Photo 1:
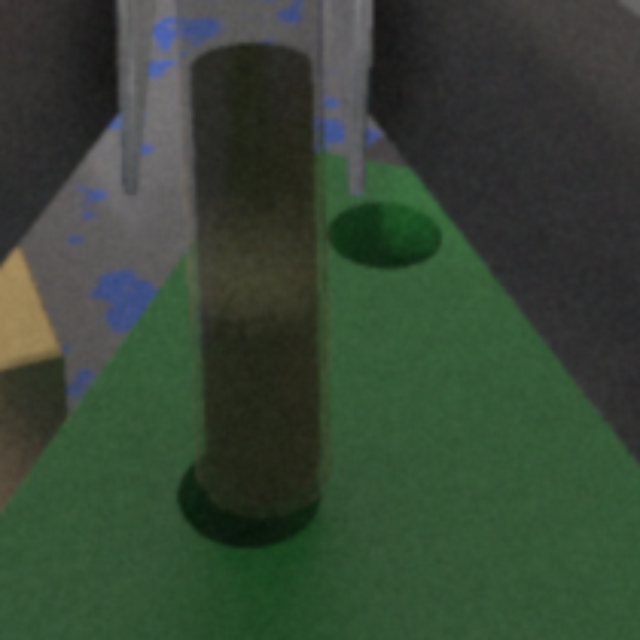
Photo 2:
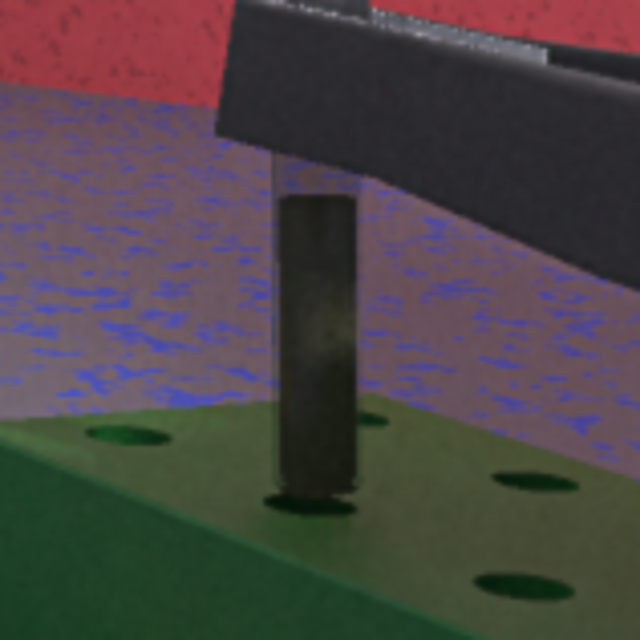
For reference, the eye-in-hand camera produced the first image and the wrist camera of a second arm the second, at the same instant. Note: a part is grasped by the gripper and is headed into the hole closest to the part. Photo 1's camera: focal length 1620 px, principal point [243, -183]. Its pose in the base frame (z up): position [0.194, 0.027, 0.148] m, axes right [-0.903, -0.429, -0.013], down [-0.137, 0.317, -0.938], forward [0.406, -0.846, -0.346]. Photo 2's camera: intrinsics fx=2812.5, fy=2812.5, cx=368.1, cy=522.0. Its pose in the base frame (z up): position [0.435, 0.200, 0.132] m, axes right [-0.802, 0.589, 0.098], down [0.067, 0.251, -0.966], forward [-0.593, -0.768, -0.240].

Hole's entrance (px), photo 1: [249, 493]
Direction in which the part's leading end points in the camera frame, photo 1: [0.03, 0.97, 0.25]
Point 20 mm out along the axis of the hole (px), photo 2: [326, 343]
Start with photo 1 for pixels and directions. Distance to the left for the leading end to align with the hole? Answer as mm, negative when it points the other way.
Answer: 1
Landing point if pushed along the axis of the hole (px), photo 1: [264, 495]
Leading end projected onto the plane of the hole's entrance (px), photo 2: [316, 503]
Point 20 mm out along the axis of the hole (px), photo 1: [245, 285]
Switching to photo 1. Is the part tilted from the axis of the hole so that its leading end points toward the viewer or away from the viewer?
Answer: Toward
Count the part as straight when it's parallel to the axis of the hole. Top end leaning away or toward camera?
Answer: away
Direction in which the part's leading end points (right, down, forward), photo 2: [0.00, 0.98, 0.21]
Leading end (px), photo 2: [318, 489]
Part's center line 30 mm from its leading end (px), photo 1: [253, 131]
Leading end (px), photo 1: [264, 477]
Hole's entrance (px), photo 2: [310, 505]
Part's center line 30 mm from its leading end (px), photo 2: [316, 242]
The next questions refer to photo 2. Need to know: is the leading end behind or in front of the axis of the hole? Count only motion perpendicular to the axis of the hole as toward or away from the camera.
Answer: Behind
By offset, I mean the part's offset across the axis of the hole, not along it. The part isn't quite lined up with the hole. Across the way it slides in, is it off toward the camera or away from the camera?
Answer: away
